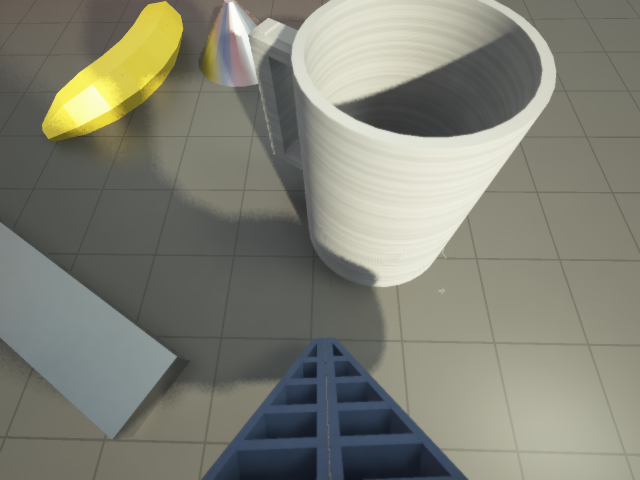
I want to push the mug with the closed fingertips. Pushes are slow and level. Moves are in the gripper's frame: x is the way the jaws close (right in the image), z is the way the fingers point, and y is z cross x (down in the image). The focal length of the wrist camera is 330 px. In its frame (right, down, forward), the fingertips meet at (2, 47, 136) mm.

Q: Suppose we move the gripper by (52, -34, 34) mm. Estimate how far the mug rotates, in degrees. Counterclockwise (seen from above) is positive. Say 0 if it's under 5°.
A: 27
